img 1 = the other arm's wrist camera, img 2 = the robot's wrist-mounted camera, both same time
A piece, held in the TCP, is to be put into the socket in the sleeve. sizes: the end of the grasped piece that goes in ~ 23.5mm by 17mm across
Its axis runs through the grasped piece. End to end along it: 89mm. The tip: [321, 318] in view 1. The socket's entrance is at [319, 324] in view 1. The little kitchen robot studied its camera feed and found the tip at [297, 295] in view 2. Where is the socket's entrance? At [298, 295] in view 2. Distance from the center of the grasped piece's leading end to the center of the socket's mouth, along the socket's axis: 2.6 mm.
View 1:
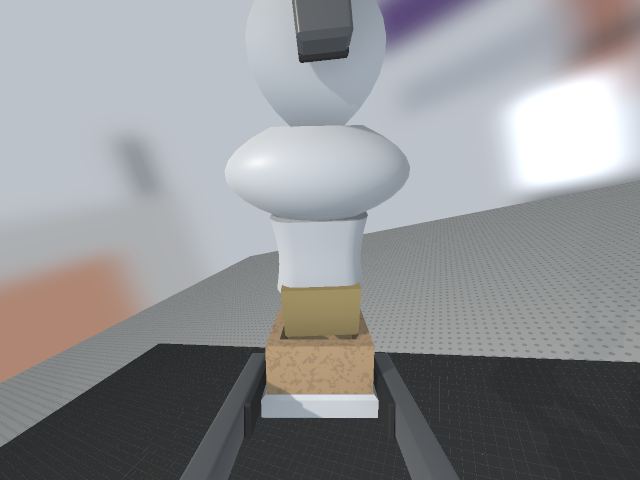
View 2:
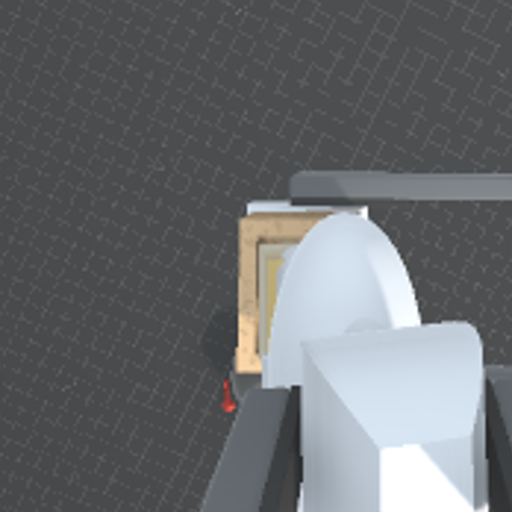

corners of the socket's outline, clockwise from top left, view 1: [287, 313], [352, 313], [360, 339], [279, 339]
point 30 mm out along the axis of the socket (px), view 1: [320, 241]
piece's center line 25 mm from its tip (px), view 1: [319, 255]
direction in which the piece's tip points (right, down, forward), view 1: [0.02, 0.91, 0.41]
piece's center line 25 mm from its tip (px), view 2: [318, 328]
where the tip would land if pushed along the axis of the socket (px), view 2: [299, 293]
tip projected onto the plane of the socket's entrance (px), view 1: [321, 325]
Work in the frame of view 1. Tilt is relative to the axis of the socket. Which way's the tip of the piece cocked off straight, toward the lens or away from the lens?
Away
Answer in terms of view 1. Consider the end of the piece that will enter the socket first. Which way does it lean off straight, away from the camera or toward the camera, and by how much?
Away from the camera, 15°
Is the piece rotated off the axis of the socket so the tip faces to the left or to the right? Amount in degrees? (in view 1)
1° right
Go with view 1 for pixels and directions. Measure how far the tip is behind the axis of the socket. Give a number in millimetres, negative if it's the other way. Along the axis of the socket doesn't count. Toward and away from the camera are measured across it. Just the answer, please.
0
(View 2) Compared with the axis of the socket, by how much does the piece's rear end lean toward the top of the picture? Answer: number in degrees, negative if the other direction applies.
-1
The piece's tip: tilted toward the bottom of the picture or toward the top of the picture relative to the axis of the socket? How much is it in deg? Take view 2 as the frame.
1° up
